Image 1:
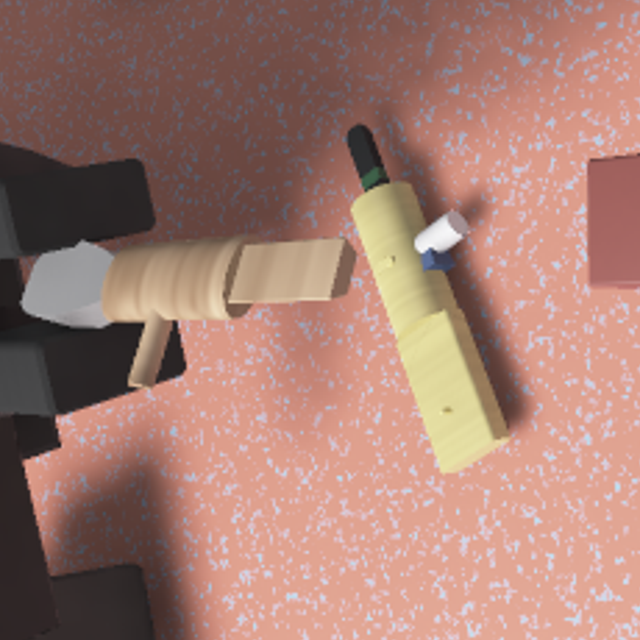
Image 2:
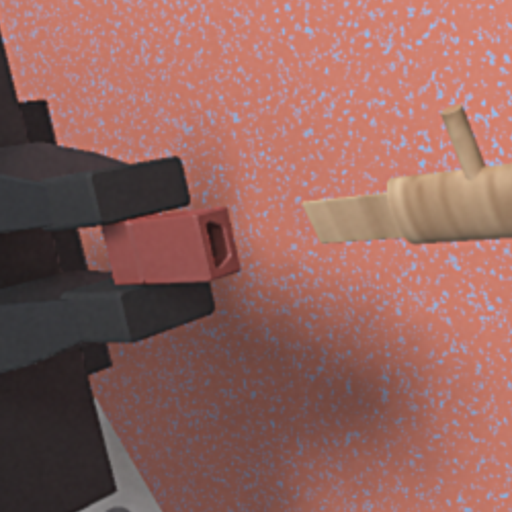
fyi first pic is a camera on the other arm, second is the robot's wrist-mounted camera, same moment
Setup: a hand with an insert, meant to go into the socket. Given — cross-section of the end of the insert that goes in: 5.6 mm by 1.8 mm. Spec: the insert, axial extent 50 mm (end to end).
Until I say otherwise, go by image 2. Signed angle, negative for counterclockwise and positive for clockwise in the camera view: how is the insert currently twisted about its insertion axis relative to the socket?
-17°
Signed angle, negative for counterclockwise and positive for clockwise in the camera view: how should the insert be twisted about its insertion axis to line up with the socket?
17°
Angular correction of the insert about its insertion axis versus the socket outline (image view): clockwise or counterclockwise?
clockwise
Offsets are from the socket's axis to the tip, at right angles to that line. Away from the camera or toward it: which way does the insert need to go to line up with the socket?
away
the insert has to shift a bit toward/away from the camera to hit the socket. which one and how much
away, 4.7 mm
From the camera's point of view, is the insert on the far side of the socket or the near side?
The near side
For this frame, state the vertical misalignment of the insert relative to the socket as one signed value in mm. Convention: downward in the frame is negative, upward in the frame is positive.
+1.9 mm
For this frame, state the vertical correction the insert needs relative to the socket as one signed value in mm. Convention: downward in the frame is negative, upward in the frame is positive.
-1.9 mm
